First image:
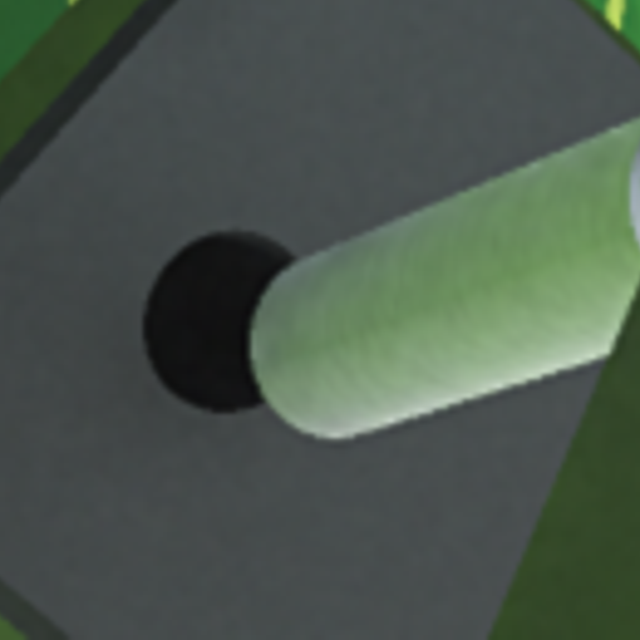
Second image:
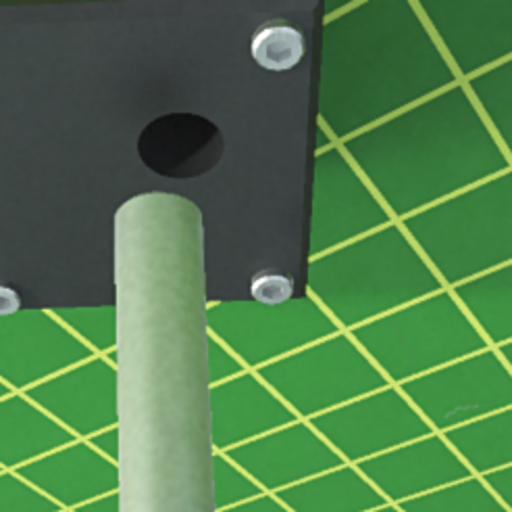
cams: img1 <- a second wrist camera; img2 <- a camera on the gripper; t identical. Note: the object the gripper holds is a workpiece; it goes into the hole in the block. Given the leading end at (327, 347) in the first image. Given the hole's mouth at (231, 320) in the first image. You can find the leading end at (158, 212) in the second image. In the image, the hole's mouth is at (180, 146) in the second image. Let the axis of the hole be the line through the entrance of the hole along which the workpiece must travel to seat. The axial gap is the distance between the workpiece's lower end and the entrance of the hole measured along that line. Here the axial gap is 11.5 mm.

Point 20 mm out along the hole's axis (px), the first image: (342, 310)
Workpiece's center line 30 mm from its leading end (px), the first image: (571, 257)
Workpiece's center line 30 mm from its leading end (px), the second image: (164, 426)
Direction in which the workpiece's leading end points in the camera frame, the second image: [-0.03, -0.93, 0.36]
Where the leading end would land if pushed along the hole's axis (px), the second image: (157, 147)
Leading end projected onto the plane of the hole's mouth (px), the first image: (264, 351)
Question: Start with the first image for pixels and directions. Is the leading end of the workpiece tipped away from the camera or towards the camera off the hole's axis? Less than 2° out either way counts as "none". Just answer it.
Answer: Towards
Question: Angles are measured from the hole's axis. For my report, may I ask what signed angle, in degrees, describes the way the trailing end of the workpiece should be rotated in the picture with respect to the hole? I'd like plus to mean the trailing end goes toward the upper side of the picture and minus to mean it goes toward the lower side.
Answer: -7°
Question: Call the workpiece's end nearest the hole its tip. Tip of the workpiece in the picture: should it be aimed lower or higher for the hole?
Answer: higher
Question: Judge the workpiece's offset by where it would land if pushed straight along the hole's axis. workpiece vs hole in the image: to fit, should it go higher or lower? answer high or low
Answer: high
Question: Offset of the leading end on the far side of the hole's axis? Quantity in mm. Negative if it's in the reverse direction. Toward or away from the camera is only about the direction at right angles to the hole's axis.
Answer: 2
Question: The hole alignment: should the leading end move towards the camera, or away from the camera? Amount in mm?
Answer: Towards, 2 mm
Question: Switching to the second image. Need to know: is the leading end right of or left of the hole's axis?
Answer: Left
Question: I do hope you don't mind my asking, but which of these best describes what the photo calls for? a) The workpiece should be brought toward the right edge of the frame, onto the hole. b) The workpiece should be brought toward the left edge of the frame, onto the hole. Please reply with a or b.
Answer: a
